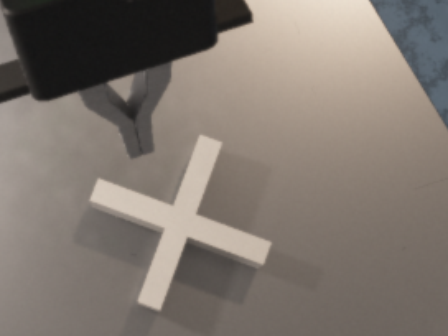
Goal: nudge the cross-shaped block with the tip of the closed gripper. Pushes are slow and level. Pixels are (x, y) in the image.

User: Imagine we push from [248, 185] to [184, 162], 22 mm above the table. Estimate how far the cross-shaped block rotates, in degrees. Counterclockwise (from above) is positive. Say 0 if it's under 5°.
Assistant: 25
